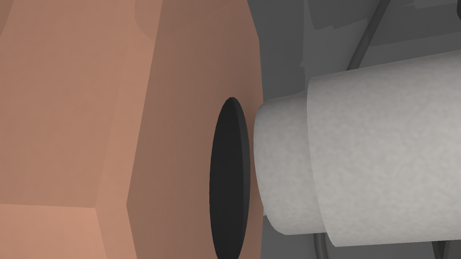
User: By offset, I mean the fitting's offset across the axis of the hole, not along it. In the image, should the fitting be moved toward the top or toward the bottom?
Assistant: Bottom
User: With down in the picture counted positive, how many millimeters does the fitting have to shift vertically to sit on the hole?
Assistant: 2.4 mm
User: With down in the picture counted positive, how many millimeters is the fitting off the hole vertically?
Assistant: -2.4 mm
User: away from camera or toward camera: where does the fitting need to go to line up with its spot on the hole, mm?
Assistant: toward camera, 11.3 mm
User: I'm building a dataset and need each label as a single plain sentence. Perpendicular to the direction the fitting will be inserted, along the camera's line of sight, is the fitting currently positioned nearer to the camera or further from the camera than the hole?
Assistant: It is positioned further from the camera.
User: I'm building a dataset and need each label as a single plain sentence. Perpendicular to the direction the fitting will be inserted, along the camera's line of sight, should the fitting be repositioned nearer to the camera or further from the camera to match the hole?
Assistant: It should be repositioned nearer to the camera.
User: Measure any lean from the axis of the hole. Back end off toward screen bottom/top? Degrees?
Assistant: Toward screen top, 7.7°
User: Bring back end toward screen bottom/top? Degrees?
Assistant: Toward screen bottom, 7.7°
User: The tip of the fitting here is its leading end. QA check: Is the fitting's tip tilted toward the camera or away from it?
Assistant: The tip is tilted 6.8° away from the camera.
